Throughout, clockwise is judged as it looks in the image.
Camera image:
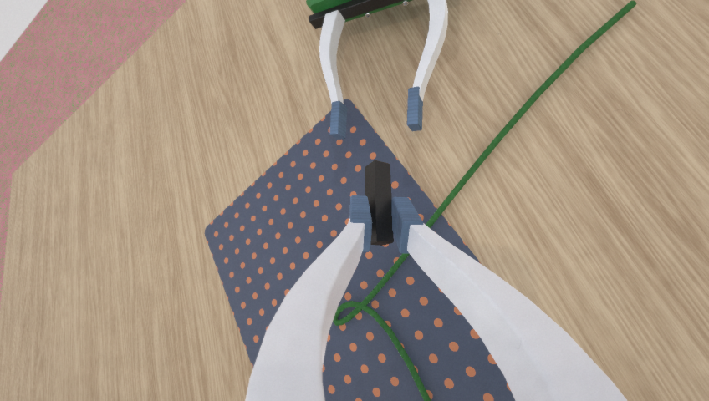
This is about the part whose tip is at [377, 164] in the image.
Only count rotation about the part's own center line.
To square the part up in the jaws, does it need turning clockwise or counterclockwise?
counterclockwise
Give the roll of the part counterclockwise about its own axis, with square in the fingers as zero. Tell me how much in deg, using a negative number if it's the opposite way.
-26
